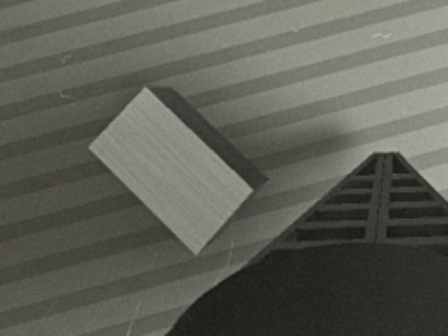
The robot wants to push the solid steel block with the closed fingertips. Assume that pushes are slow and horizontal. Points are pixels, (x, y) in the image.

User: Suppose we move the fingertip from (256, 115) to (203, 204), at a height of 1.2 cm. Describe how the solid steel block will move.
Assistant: It slides, and turns clockwise by about 40° (seen from above).
